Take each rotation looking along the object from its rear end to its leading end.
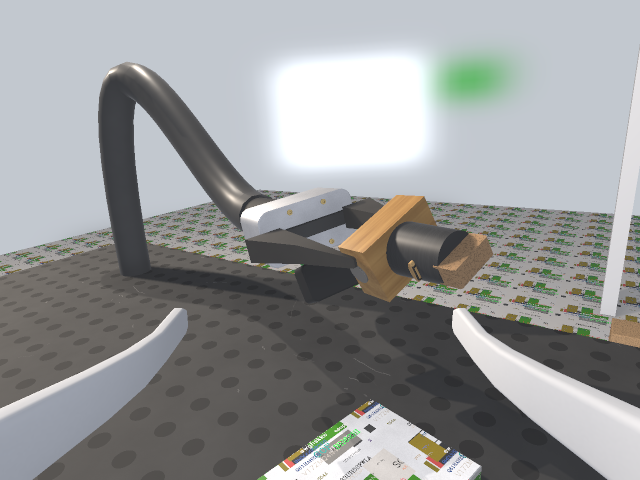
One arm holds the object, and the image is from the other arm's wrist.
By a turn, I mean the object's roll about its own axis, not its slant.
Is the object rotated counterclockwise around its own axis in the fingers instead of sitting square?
no
